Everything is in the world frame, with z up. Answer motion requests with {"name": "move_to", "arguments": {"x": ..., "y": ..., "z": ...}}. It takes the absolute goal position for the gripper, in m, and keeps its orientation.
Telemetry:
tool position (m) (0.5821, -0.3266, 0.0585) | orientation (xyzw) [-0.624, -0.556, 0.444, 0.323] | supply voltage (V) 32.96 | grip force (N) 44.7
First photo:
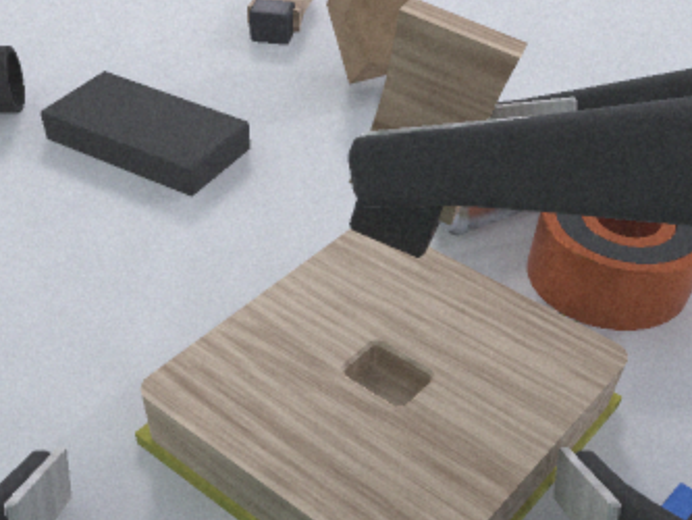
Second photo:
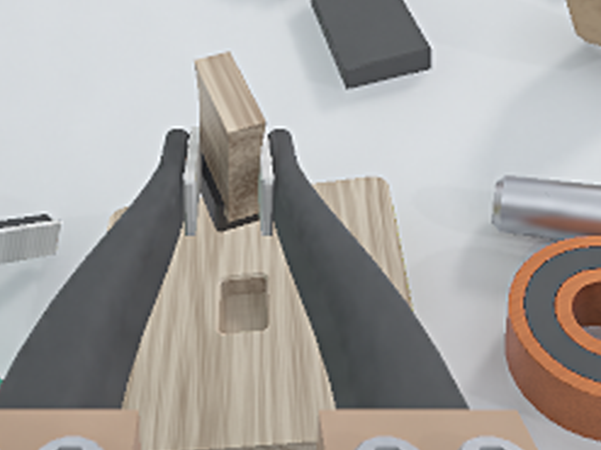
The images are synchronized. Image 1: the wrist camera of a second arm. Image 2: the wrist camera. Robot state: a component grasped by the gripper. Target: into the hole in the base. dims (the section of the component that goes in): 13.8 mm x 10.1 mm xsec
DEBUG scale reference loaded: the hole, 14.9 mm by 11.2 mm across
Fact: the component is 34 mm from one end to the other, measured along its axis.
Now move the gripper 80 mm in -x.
{"name": "move_to", "arguments": {"x": 0.5021, "y": -0.3266, "z": 0.0585}}
